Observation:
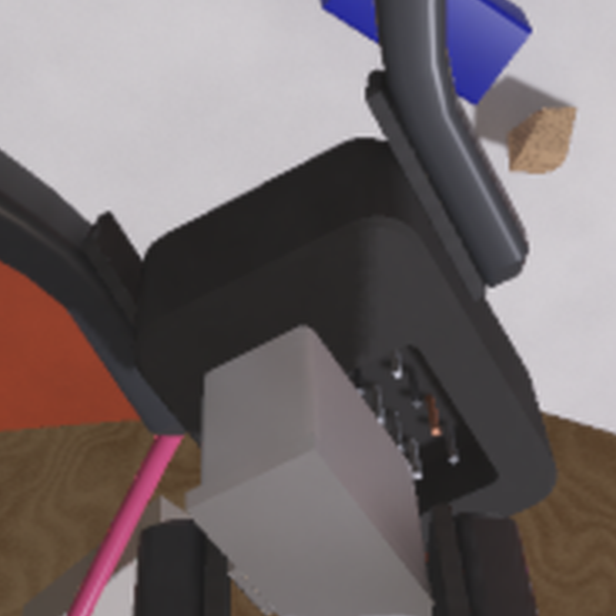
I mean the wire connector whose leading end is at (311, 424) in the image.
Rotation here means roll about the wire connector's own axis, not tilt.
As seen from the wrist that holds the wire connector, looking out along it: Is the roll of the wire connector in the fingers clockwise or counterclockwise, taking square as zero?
counterclockwise
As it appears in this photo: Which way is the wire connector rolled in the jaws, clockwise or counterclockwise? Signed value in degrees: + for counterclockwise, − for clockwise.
31
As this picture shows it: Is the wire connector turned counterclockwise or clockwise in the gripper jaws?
counterclockwise
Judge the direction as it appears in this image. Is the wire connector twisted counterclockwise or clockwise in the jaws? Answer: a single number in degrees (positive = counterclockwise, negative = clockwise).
31
